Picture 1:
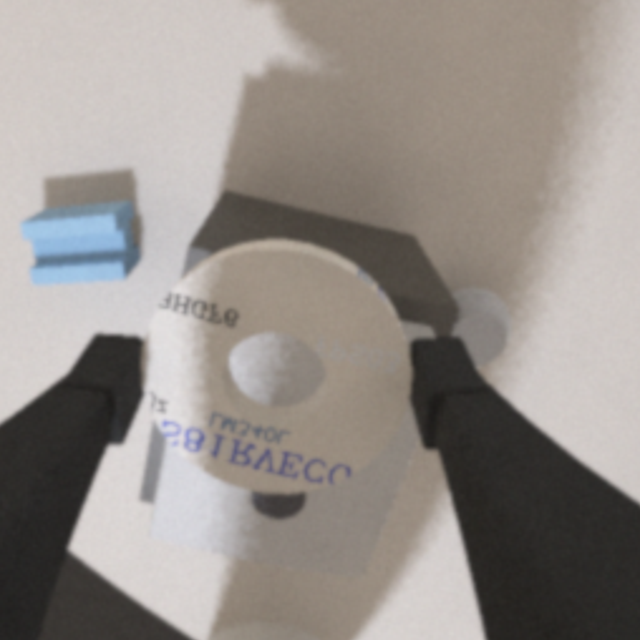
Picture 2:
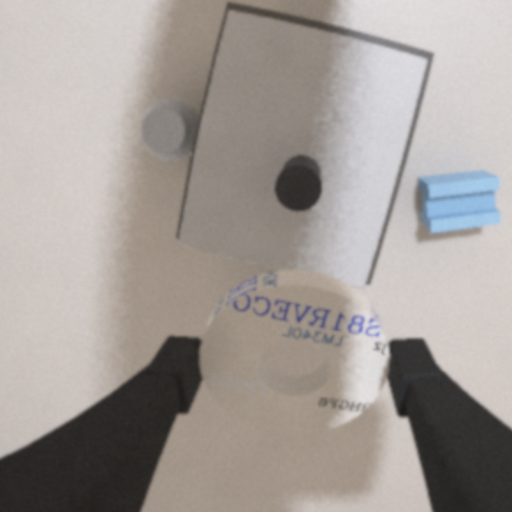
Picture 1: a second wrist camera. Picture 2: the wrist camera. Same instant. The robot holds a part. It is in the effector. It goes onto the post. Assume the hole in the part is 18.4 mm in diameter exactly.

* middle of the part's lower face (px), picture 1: [278, 363]
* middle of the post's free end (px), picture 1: [278, 499]
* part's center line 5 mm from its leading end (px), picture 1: [275, 373]
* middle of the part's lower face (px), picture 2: [294, 349]
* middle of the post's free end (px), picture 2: [298, 188]
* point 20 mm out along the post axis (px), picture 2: [294, 205]
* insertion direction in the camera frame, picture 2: [-0.01, -0.20, 0.98]
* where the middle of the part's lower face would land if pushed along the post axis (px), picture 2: [296, 330]
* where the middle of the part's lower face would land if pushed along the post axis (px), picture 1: [280, 340]

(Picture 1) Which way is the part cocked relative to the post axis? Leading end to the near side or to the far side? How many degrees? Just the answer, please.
5 deg to the far side

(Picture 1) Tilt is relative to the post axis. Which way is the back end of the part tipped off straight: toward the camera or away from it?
The back end is tipped toward the camera.

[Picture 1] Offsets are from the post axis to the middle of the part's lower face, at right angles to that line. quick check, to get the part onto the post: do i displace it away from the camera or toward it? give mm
away from the camera, 41.4 mm

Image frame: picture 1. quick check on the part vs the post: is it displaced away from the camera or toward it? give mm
toward the camera, 41.4 mm
